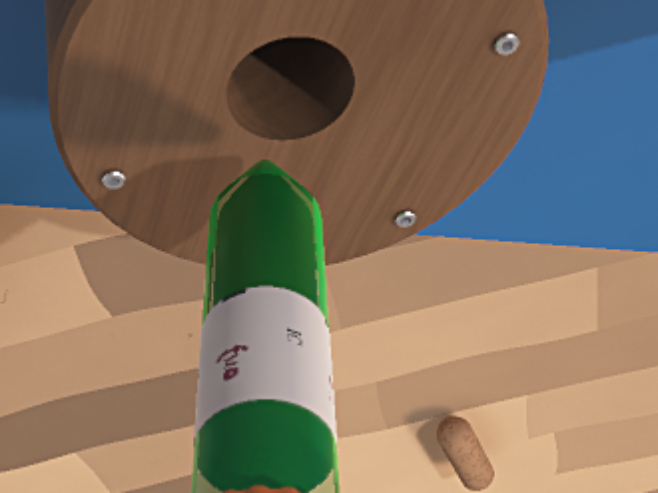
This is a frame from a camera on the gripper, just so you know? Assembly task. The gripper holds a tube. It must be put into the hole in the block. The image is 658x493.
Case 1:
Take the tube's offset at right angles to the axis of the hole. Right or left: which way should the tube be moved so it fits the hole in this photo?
right

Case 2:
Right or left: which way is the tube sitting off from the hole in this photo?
left

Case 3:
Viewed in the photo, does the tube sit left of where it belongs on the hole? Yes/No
Yes

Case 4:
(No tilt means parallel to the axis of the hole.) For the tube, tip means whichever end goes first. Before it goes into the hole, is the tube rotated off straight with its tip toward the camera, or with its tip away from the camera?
It's rotated with its tip away from the camera.

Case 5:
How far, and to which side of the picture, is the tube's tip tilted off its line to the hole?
4.8° to the right

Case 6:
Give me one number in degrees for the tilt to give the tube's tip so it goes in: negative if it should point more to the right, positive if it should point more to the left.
+4.8°

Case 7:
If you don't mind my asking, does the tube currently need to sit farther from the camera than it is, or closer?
closer

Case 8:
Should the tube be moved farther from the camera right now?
No
